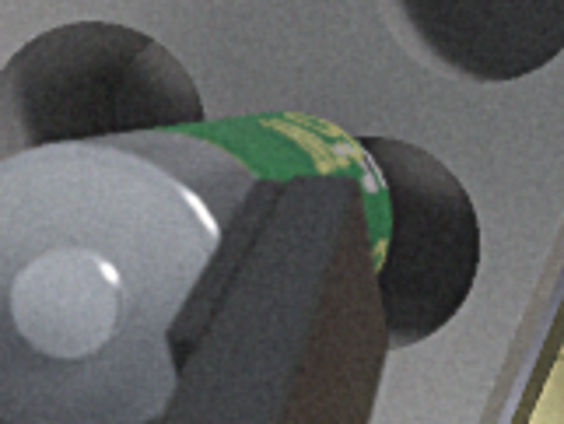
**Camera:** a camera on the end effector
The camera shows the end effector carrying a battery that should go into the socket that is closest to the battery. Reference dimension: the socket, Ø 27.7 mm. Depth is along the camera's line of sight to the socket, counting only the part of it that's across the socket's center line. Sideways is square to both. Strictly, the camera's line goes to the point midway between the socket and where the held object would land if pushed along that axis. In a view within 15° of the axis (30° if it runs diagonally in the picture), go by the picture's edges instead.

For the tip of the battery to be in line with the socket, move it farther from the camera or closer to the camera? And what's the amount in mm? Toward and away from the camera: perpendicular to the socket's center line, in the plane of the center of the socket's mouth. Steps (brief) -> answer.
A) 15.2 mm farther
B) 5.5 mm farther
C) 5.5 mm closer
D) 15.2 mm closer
Leading end at (283,218), socket at (371,244)
Gap along the axis ≈ 8.5 mm
Pushed straight in, it lands at (307,209)
Its miss has a component of 43.3 px farther from the camera
Scale that way ≈ 7.9 px/mm
Offset = 43.3 / 7.9 = 5.5 mm
Answer: C
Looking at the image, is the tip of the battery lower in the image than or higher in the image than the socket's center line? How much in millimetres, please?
7.3 mm higher
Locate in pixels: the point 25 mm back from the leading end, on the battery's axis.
(197,251)
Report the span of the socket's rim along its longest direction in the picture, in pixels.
219
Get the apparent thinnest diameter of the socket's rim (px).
214
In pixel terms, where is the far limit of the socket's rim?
(272,288)
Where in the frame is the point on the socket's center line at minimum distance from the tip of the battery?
(351,255)
